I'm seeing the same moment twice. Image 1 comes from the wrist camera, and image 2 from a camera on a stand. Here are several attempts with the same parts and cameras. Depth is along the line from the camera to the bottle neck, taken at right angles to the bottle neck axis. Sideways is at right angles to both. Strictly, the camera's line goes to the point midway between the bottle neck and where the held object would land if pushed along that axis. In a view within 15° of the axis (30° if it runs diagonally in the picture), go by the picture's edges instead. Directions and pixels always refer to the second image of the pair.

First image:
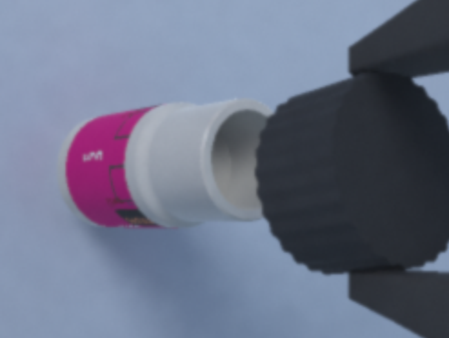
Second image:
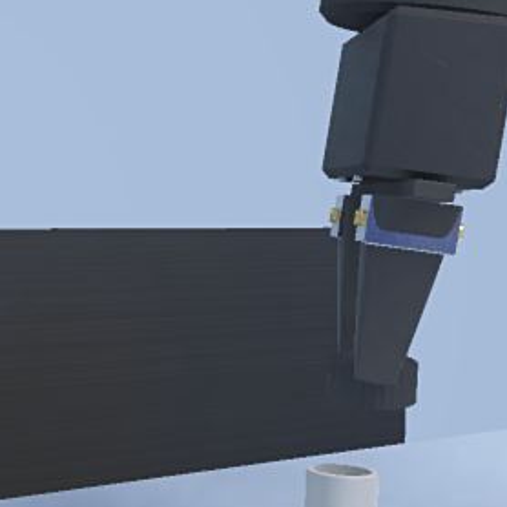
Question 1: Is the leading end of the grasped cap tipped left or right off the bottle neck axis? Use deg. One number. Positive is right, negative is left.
-1
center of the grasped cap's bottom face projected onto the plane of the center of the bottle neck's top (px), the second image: [369, 468]
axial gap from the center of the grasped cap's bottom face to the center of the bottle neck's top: 26 mm

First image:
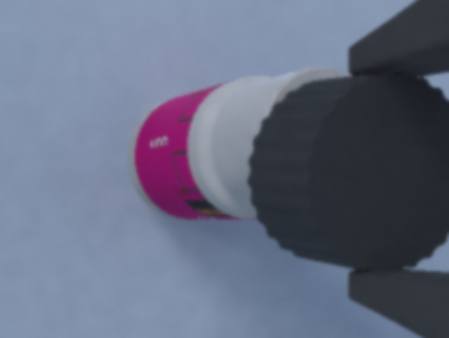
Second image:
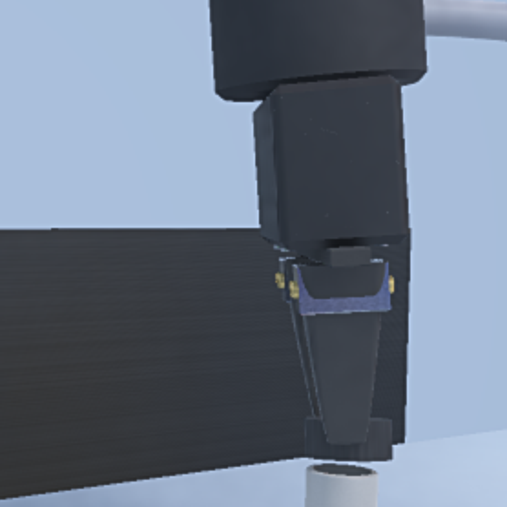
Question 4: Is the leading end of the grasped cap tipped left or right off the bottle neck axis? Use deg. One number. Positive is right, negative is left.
2
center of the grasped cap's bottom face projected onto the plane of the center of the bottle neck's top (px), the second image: [347, 467]
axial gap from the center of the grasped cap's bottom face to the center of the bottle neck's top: 4 mm

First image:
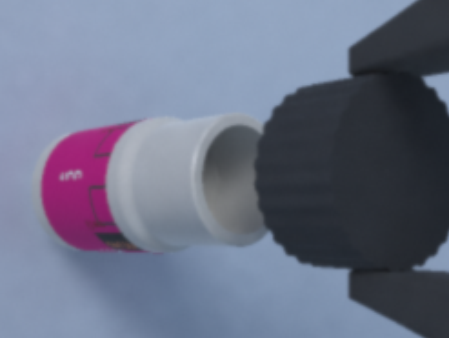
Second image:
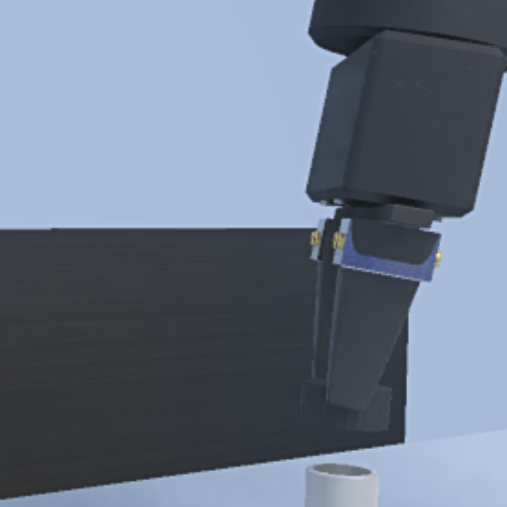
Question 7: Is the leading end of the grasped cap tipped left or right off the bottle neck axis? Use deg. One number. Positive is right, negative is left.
-3
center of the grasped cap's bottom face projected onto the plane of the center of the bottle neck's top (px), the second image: [342, 469]
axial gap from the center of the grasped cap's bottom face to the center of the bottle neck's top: 17 mm

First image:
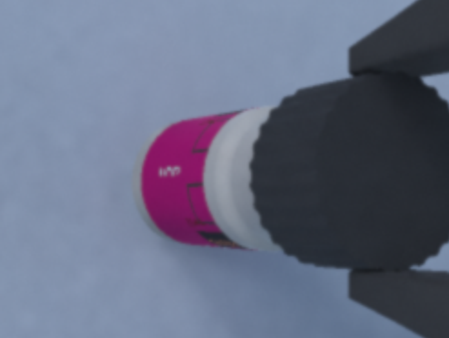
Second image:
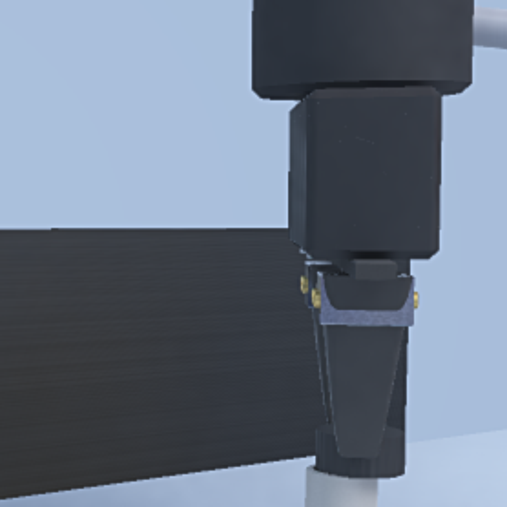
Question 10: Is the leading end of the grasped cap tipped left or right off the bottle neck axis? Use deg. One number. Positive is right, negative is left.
1
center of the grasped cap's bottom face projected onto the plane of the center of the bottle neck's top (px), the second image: [359, 470]
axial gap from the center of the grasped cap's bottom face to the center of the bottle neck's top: 1 mm

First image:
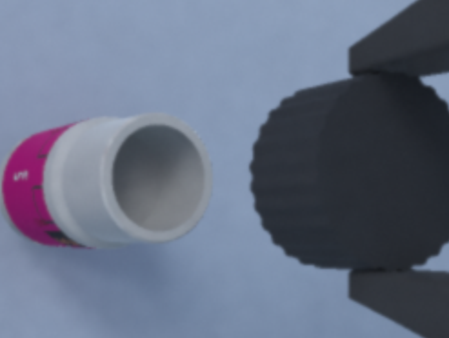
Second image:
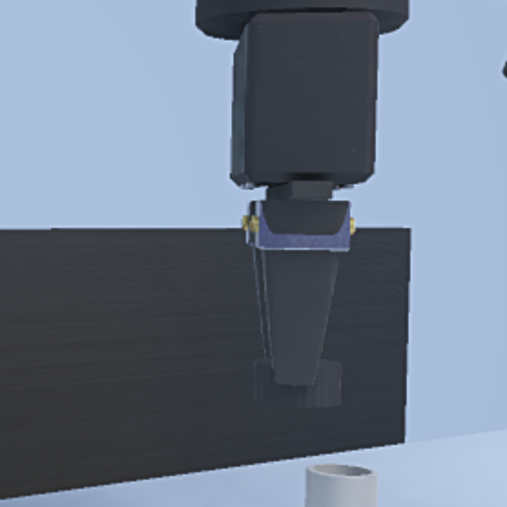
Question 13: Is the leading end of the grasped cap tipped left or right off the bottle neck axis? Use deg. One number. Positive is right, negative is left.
0
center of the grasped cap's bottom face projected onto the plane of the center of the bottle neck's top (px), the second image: [294, 466]
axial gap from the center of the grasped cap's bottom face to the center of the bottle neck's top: 25 mm
